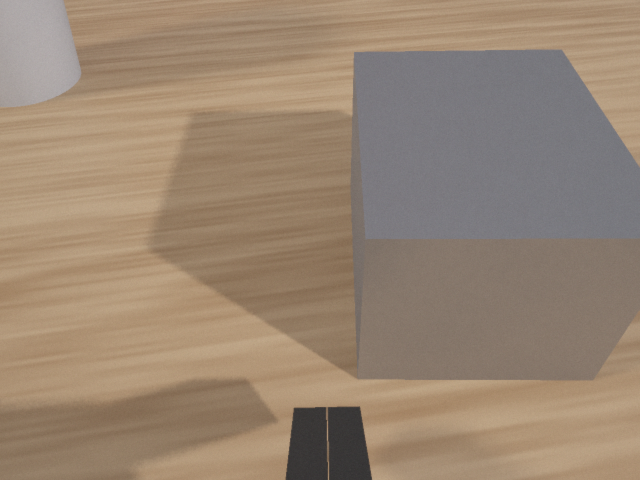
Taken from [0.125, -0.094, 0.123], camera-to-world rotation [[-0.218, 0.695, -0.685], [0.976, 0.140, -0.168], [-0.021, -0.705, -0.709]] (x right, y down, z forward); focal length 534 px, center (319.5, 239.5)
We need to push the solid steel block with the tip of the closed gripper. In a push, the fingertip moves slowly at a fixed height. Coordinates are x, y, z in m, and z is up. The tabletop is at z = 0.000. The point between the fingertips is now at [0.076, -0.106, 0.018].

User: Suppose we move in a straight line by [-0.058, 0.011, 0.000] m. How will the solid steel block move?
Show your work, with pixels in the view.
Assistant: The push goes from [327, 425] to [409, 239].
In the view, it goes mostly up.
The center of mass is at [465, 205]. Projected to the push's height, it's at [460, 225].
The push's line passes left of the center of mass.
Pushing up, left of the center of mass, turns it clockwise.
Answer: It slides, and turns clockwise by about 10° (seen from above).
